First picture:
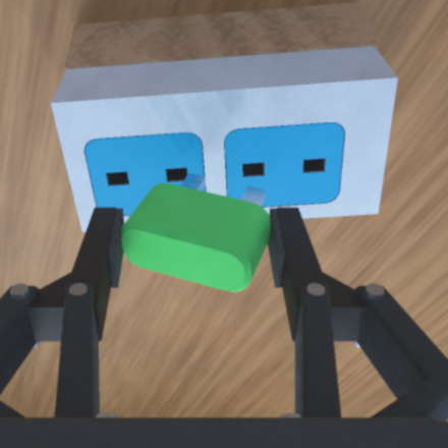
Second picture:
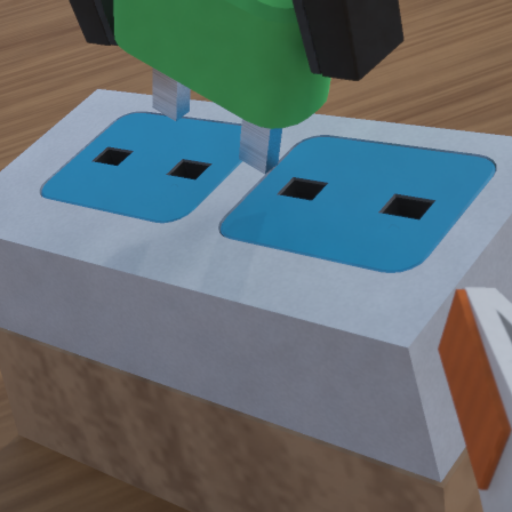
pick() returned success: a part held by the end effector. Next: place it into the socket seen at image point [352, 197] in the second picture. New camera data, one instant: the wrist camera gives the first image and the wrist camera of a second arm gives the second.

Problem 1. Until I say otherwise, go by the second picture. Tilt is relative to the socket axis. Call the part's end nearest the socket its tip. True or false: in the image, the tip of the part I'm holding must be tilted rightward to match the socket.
True
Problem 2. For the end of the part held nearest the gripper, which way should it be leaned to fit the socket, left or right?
left
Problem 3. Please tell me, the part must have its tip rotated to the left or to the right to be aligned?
To the right.
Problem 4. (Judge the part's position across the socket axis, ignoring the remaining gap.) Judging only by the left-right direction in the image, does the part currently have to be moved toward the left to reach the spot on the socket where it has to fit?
No
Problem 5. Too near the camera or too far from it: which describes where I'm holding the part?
Too far from it.
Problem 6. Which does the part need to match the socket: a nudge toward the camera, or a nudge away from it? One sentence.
It needs a nudge toward the camera.
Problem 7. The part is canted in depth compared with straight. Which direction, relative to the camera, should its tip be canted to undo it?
Toward the camera
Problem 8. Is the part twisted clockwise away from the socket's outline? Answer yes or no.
Yes
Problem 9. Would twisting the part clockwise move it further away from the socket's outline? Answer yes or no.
Yes
